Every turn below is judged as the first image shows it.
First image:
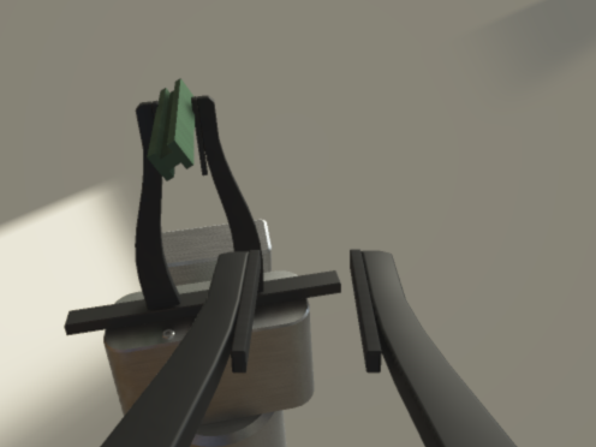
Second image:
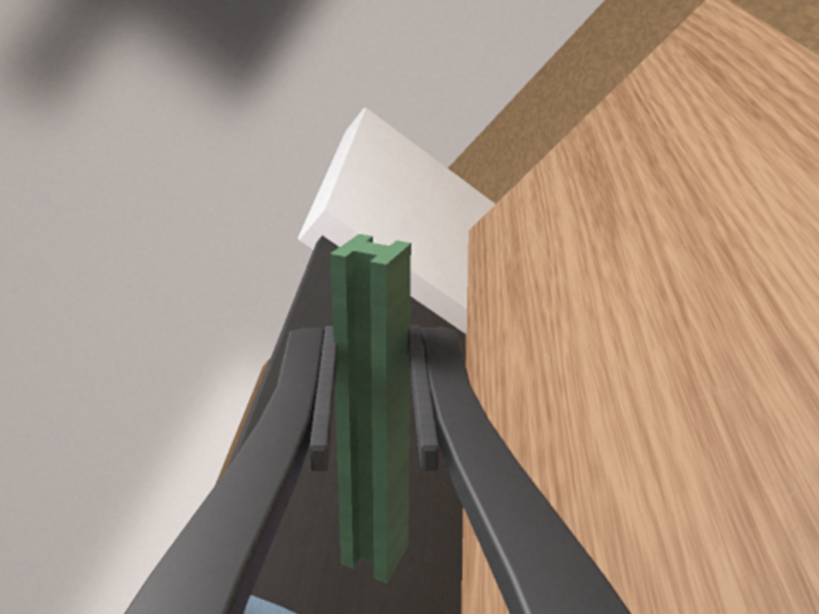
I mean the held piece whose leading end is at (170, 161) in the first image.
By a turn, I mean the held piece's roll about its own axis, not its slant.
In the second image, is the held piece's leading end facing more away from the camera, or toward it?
away
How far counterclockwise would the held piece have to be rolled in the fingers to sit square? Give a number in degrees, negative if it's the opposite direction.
-26.7
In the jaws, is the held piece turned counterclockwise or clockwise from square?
counterclockwise
